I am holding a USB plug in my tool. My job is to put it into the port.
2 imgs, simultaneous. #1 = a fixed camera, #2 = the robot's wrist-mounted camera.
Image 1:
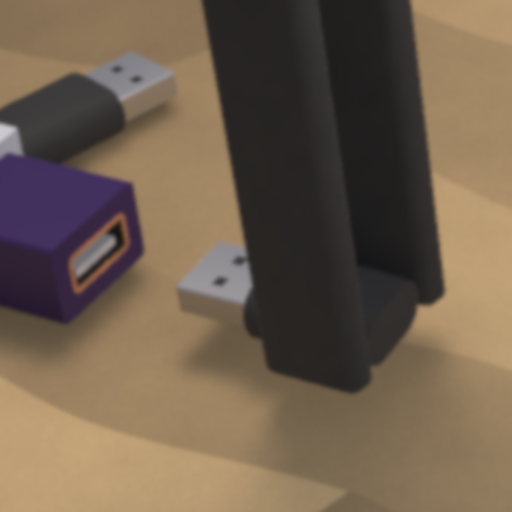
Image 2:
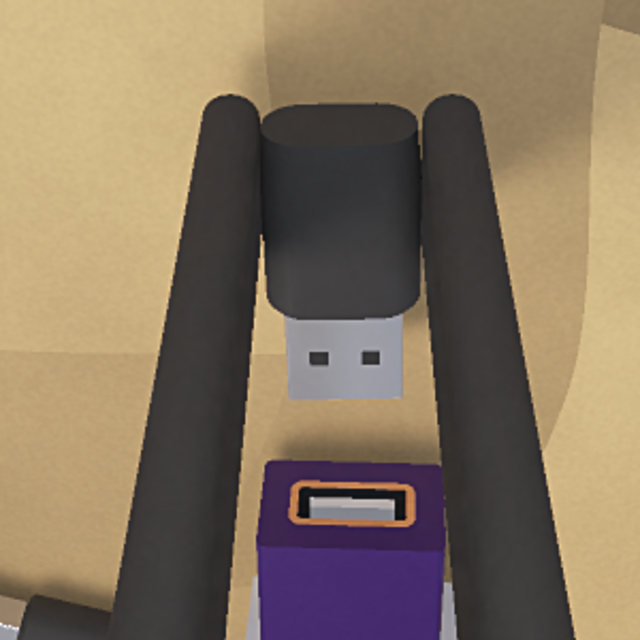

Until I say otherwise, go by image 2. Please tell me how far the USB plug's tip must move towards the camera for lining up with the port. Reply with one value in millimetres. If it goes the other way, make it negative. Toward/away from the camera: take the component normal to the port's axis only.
+0.1
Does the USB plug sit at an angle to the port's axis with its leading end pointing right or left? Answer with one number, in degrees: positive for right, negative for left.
+1
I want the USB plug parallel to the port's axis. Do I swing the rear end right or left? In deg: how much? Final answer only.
1° right
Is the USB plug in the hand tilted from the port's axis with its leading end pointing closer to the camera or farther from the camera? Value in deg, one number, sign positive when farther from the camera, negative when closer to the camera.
0
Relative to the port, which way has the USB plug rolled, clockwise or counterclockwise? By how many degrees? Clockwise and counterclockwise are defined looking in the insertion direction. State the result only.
2° counterclockwise
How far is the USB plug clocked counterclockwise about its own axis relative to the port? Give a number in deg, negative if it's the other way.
+2
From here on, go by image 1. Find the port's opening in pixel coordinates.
(99, 252)
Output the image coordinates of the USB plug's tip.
(198, 275)
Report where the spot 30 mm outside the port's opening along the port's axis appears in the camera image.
(271, 297)
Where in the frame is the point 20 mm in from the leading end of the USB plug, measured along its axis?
(318, 304)
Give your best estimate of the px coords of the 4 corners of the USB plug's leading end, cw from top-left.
(218, 240), (222, 265), (179, 311), (174, 286)
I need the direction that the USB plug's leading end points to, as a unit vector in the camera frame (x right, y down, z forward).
[-0.88, -0.21, 0.42]
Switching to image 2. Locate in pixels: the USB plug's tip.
(345, 386)
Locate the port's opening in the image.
(352, 503)
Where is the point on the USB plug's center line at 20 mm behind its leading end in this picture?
(341, 230)
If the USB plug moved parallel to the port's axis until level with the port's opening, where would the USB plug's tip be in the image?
(345, 503)
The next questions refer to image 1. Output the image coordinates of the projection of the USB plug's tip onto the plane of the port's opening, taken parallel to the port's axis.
(102, 250)
